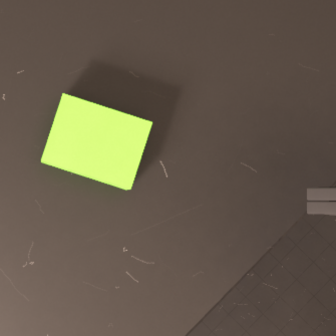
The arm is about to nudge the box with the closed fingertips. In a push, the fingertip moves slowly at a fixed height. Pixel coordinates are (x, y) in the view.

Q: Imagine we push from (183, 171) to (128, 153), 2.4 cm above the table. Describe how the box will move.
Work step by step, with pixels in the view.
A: In the view, it goes mostly left.
The center of mass is at (95, 142).
The push's line passes through the center of mass.
Pushing left, through the center of mass, slides it with almost no turn.
Answer: It slides along with almost no turn.
